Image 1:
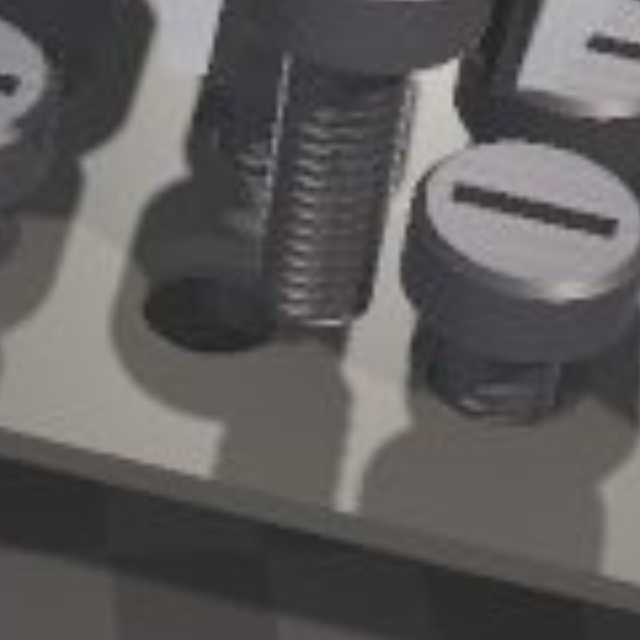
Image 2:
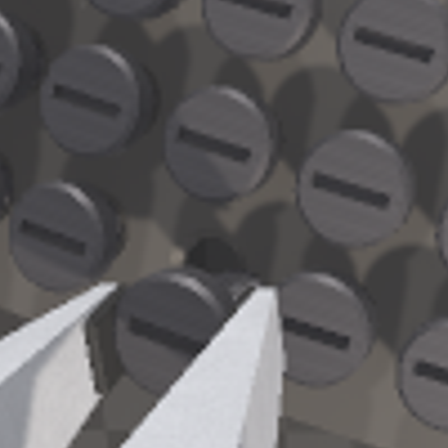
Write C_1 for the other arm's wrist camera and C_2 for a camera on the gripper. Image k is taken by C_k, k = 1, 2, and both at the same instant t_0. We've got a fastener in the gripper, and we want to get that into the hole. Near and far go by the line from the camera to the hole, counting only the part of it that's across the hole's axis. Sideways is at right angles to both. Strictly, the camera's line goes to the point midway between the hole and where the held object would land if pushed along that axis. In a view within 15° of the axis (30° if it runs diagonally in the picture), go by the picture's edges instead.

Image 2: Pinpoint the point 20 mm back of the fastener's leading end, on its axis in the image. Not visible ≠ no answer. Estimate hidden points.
[204, 317]

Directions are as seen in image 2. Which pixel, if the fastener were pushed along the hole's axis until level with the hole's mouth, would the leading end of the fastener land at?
[248, 291]

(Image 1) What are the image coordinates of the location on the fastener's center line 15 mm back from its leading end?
[337, 142]

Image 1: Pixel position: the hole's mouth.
[212, 294]

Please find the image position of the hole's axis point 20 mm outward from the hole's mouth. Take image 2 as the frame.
[168, 288]

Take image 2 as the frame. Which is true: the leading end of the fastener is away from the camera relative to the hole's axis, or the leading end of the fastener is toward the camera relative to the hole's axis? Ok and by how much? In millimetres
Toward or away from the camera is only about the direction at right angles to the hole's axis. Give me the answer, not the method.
toward, 5.0 mm

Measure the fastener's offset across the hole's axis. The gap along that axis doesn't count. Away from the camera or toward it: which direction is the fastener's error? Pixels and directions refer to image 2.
Toward the camera.

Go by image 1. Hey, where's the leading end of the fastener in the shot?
[312, 290]

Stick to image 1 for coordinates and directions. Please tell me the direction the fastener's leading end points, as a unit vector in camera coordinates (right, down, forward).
[-0.13, 0.72, 0.68]

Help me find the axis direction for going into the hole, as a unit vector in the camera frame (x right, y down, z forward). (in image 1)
[-0.13, 0.72, 0.68]

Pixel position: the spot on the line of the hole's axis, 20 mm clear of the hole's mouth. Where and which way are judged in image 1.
[239, 97]

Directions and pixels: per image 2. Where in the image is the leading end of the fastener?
[242, 295]

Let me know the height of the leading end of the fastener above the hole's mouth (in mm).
4.0 mm

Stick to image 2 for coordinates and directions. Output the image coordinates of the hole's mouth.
[208, 270]

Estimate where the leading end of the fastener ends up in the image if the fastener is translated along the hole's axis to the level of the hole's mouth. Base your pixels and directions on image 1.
[306, 328]
